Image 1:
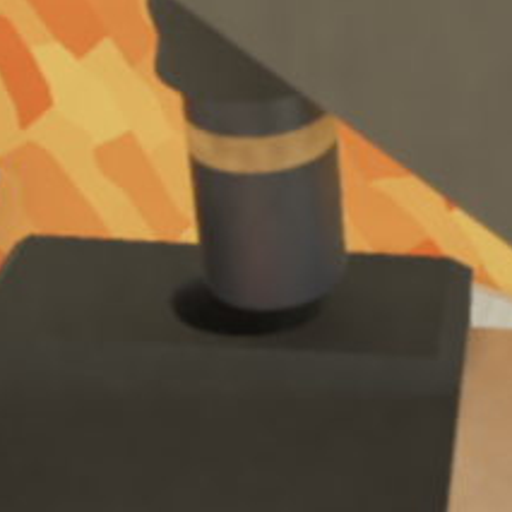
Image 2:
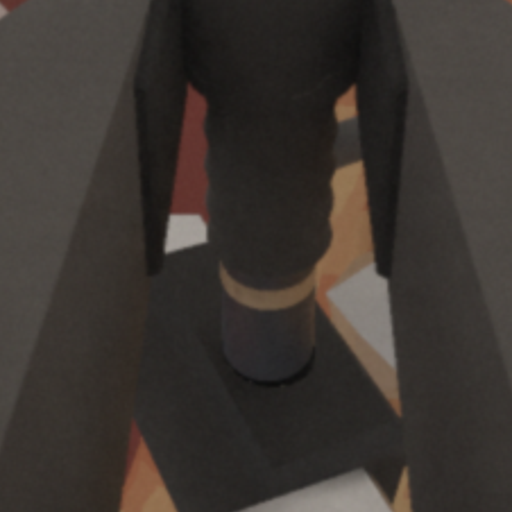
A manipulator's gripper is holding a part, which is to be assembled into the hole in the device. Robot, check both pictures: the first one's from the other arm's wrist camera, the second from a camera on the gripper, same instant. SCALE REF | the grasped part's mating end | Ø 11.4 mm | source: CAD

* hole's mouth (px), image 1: (248, 297)
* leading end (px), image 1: (275, 270)
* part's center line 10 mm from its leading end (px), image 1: (264, 161)
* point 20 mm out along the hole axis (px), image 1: (248, 67)
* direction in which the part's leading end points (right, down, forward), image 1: [0.00, 0.89, 0.46]
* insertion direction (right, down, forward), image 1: [-0.06, 0.93, 0.36]
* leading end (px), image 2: (268, 345)
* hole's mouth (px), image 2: (269, 346)
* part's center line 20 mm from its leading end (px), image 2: (269, 224)
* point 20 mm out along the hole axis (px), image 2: (291, 231)
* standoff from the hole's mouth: 3.6 mm
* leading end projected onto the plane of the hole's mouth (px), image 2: (264, 365)
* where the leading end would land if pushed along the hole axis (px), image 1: (274, 311)
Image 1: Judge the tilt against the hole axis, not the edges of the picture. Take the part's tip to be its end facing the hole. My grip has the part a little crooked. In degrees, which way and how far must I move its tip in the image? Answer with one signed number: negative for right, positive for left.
5°
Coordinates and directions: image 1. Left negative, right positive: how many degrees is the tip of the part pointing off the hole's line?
5°
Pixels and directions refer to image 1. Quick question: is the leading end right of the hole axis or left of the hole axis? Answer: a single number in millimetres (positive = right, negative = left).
2.1
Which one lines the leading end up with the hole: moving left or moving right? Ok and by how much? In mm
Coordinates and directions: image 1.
2.1 mm left
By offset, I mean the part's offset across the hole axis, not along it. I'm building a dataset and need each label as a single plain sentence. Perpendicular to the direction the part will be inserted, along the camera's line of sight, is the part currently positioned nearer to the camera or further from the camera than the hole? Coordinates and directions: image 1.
It is positioned nearer to the camera.
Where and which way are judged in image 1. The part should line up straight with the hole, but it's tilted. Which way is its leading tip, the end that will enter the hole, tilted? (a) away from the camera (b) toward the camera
a
